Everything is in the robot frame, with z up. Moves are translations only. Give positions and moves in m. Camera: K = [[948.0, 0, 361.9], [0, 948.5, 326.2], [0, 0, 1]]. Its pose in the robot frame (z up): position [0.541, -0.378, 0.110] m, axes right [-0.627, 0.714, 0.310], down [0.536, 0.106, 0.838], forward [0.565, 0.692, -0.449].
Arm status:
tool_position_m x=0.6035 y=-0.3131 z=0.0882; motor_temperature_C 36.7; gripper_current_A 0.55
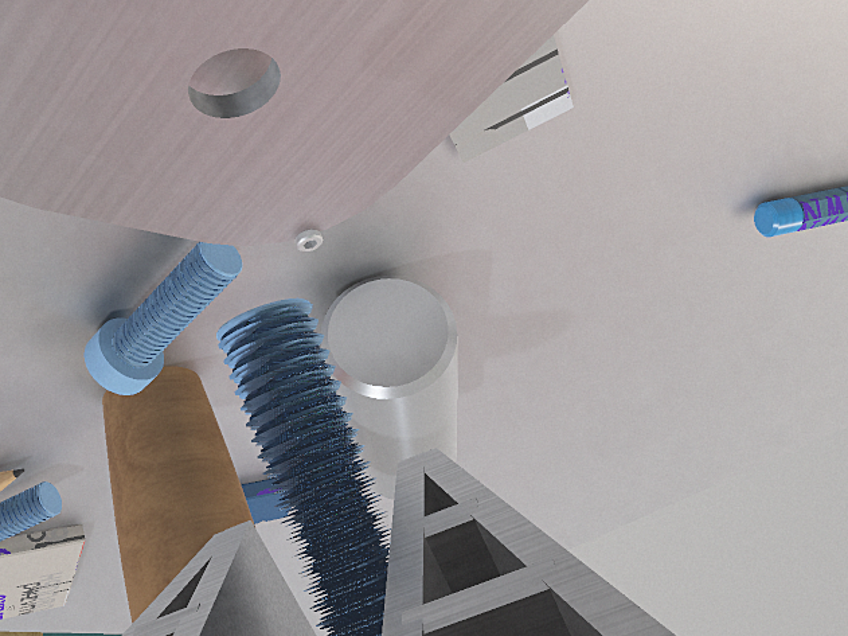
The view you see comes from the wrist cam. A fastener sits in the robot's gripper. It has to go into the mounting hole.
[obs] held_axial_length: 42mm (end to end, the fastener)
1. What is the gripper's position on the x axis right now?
0.6035
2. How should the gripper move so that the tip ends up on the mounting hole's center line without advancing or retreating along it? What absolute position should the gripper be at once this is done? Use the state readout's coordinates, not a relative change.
x=0.6025 y=-0.3070 z=0.0882
